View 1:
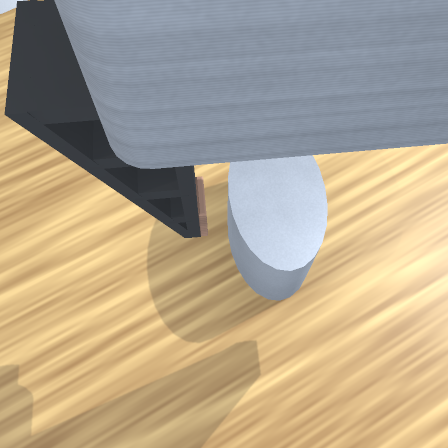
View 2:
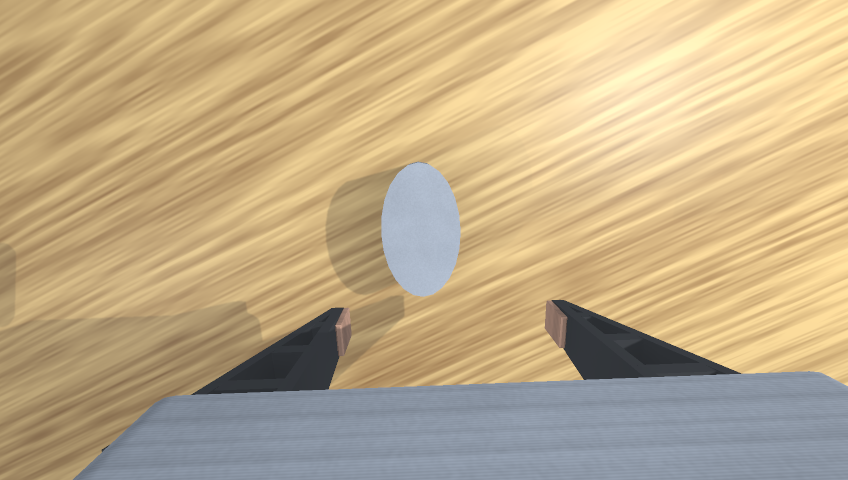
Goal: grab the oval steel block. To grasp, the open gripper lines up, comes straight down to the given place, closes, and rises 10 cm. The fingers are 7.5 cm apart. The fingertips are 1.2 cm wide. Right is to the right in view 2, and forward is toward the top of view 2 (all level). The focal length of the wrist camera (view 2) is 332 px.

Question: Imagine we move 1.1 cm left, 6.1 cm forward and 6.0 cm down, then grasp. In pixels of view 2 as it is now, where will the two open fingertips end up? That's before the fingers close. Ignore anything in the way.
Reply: (345, 158) and (490, 154)

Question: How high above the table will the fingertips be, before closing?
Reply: 1.5 cm

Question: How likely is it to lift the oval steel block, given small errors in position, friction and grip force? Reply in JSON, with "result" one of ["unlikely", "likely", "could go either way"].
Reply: {"result": "unlikely"}
